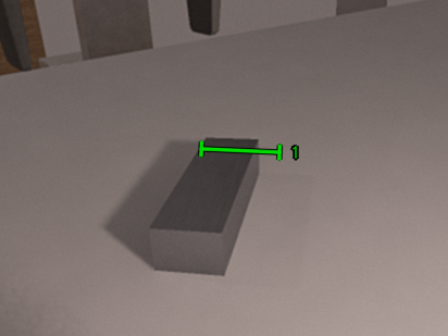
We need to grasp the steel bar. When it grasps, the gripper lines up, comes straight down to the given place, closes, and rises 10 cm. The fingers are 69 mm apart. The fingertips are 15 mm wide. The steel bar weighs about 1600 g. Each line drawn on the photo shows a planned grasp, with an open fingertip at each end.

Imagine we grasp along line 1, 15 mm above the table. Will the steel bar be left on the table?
Yes
